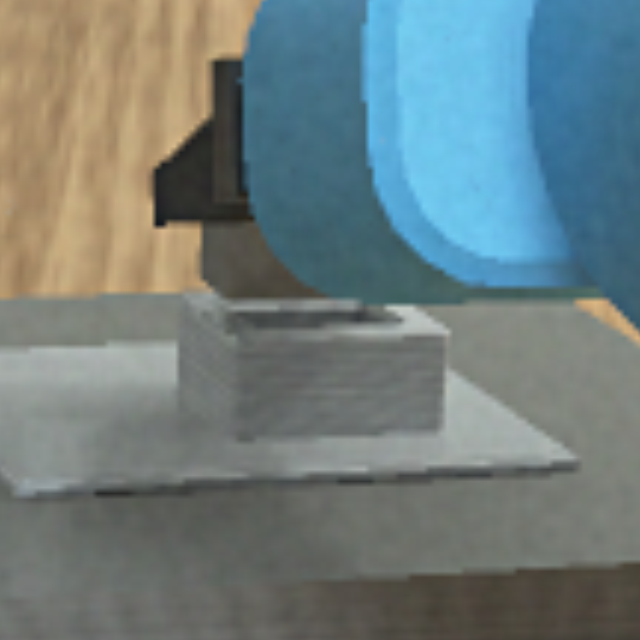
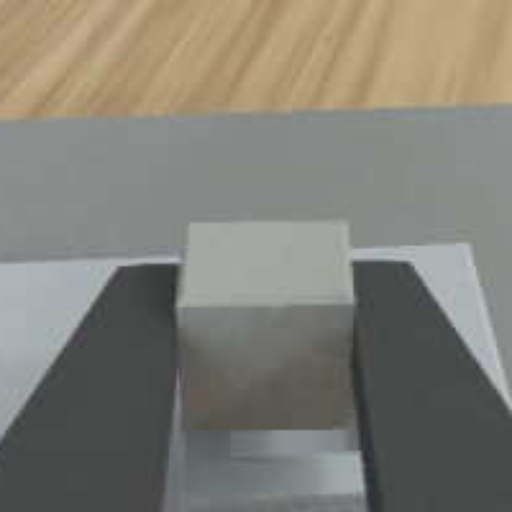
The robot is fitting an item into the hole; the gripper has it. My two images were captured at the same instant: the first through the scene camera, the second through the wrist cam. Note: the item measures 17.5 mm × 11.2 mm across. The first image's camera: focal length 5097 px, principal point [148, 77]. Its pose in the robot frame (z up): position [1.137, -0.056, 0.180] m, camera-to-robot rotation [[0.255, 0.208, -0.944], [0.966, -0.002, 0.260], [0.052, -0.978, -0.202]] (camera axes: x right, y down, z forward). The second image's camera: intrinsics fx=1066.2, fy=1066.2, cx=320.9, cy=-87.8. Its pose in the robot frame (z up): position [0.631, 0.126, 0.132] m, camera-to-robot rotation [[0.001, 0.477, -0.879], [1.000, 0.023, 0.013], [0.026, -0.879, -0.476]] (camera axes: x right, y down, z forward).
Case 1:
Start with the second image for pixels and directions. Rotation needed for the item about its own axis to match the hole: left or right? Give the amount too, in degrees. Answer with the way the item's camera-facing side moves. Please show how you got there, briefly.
Across its leading end, its midline runs from [190, 390] to [336, 387]
Matched to the hole, that would run from [190, 392] to [336, 385]
So it's rolled about 2° left
Answer: right, 2°
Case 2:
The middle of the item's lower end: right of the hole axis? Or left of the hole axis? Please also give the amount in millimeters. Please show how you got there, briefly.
Leading end at [264, 389], hole at [308, 400]
Gap along the axis ≈ 3.0 mm
Pushed straight in, it lands at [263, 407]
Its miss has a component of 44.8 px left
Scale that way ≈ 8.86 px/mm
Offset = 44.8 / 8.86 = 5.1 mm
Answer: left, 5.1 mm
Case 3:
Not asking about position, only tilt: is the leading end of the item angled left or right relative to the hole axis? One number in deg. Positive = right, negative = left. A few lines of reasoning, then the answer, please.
Leading end at [264, 389]
20 mm back along its center line: [265, 258]
If it were straight, that would be at [264, 258]
The difference has a component of 1.6 px right
At about 9.79 px/mm, that's 1.6 / 9.79 = 0.2 mm
Its upper end leans asin(0.2 / 20) = 1° that way, so its leading end points left
Answer: -1
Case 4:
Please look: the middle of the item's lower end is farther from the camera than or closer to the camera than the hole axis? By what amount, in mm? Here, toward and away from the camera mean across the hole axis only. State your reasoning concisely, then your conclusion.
The second image: leading end at [264, 389], hole at [308, 400]
The first image: leading end at [279, 291], hole at [314, 312]
Let g be the gap along the axis, d the offset away from the second image's camera, and s the offset to the right in the second image
s ≈ -5.1 mm
In the second image it looks 1.0 mm out along the axis: 0.6 g + 0.8 d + 0.03 s = 1.0
In the first image it looks 2.3 mm out along the axis: 0.97 g + 0.23 d + 0.08 s = 2.3
Solving: g = 3.0 mm, d = -0.8 mm
Answer: closer, 0.8 mm
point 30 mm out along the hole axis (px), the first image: [328, 73]
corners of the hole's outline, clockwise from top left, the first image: [229, 303], [364, 298], [400, 322], [263, 327]
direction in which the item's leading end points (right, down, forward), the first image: [-0.06, 0.98, 0.20]
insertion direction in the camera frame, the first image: [-0.05, 0.98, 0.20]
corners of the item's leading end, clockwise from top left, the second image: [193, 353], [334, 351], [339, 427], [188, 430]
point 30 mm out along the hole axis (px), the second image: [315, 202]
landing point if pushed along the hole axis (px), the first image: [277, 315]
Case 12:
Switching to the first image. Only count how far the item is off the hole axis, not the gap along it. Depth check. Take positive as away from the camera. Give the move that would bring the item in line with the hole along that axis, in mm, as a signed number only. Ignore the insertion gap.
+2.4
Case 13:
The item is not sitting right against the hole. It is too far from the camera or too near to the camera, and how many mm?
Too near to the camera, by 2.4 mm.
